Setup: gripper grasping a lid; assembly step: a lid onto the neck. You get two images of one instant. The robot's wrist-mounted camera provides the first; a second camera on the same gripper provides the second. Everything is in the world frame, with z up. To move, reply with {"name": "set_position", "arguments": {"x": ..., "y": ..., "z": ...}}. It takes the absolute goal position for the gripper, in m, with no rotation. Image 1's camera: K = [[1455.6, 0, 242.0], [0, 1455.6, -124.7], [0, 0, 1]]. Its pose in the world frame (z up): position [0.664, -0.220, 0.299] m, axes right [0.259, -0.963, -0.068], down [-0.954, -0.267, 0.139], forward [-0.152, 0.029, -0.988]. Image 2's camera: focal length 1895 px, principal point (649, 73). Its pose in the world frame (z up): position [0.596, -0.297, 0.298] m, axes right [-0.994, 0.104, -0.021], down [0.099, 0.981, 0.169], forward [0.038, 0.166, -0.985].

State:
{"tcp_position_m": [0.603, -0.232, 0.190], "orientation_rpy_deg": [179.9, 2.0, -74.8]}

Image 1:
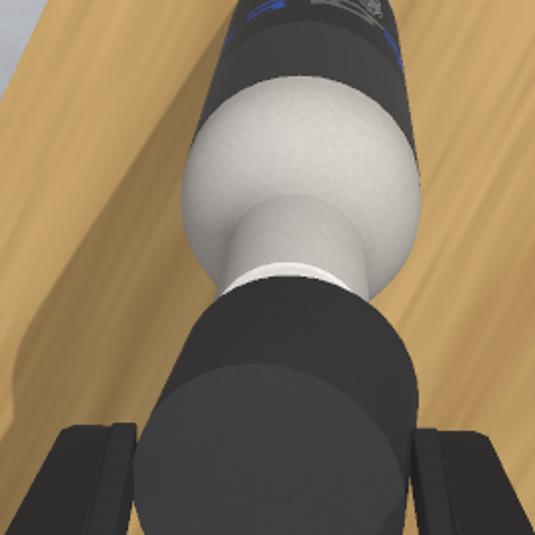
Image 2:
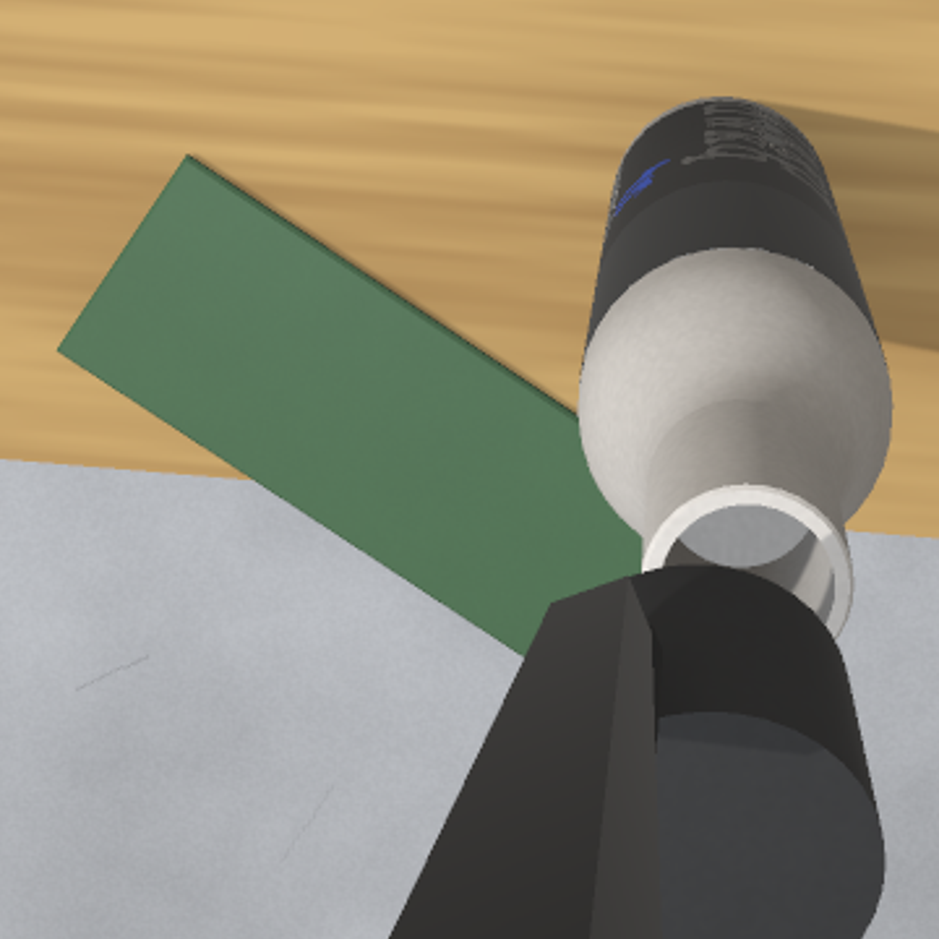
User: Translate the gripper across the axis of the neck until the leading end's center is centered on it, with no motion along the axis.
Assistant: {"name": "set_position", "arguments": {"x": 0.599, "y": -0.232, "z": 0.190}}
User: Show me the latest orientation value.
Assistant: [179.9, 2.0, -74.8]
